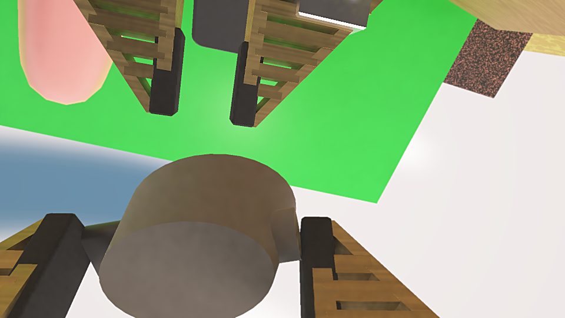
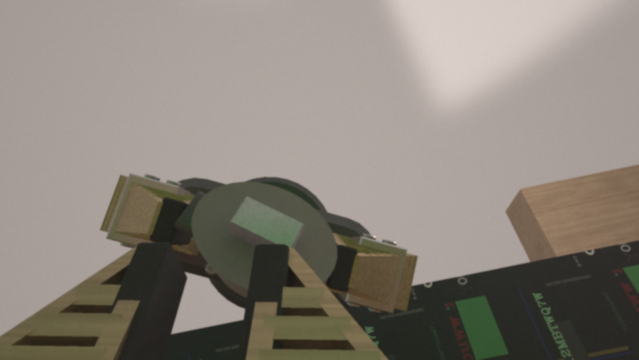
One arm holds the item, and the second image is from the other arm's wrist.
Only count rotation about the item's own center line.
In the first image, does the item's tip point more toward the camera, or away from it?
Away
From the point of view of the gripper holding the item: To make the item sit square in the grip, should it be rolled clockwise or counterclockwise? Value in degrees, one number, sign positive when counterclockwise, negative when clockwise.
-12
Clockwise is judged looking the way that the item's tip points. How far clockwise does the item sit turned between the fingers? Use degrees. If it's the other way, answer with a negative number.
-12
